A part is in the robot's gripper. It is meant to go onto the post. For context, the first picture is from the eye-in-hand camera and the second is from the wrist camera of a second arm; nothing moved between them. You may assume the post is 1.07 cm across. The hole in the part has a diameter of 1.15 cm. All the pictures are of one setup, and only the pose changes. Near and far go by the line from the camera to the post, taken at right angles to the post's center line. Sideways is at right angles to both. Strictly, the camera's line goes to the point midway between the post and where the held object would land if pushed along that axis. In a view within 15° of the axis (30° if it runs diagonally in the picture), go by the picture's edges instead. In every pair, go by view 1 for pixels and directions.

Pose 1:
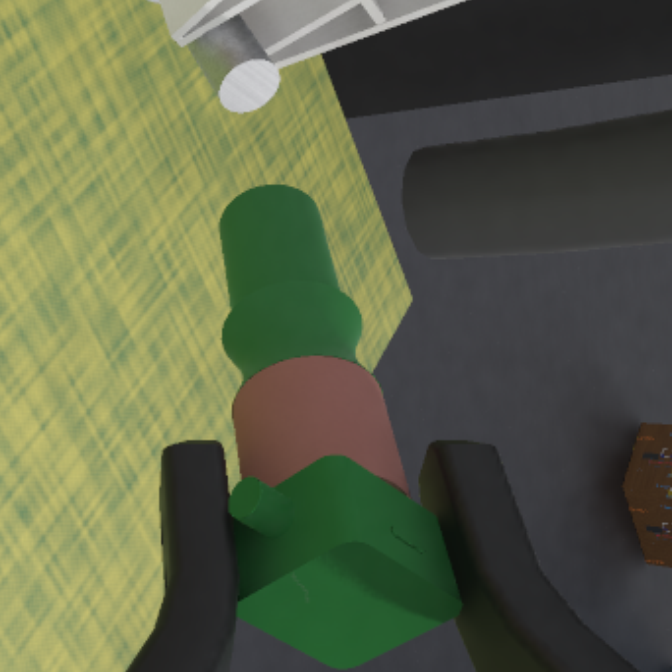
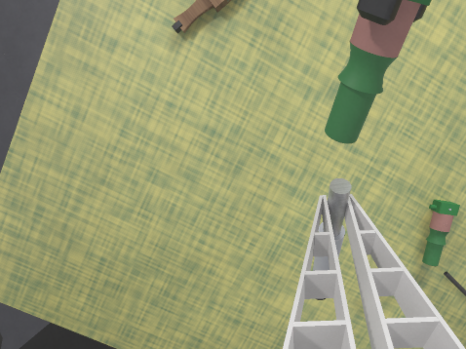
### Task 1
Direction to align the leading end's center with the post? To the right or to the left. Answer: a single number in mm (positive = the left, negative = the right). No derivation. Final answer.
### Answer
-8.6

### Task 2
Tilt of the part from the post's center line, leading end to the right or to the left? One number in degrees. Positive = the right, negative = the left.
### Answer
11

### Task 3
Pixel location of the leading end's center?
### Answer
(269, 223)

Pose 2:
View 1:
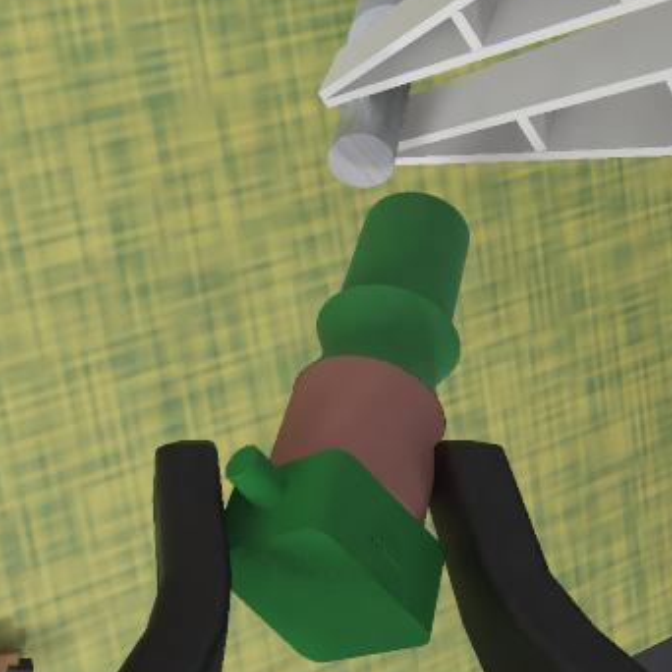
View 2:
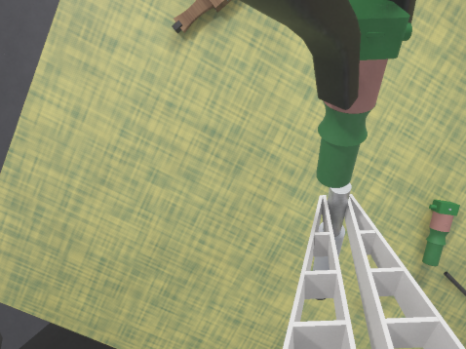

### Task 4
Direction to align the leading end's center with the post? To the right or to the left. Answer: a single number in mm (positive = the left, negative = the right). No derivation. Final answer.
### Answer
10.4

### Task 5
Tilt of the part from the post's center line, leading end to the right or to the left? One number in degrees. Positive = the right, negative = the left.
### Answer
4

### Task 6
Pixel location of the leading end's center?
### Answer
(416, 232)

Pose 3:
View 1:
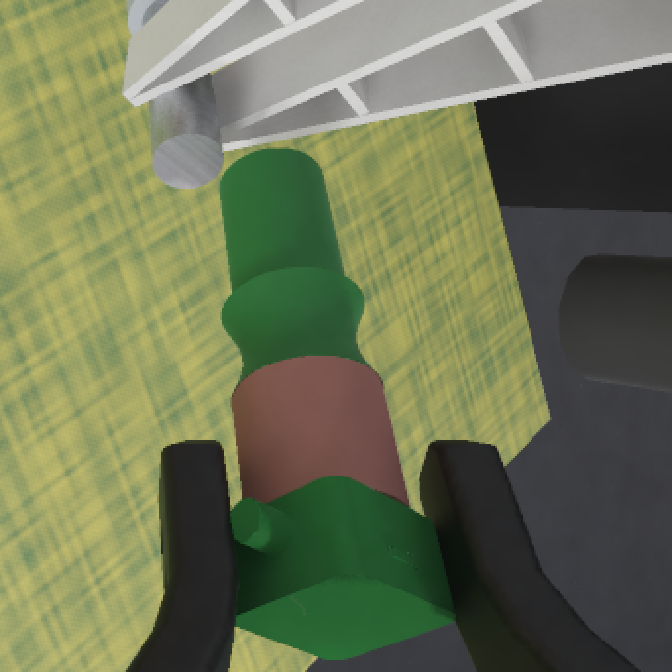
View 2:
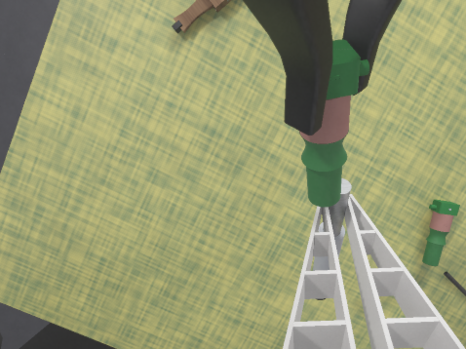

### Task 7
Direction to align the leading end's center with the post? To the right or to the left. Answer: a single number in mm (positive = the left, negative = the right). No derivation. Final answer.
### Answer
11.6

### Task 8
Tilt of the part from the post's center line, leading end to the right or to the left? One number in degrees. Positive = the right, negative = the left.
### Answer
1

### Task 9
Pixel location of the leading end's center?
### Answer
(271, 183)
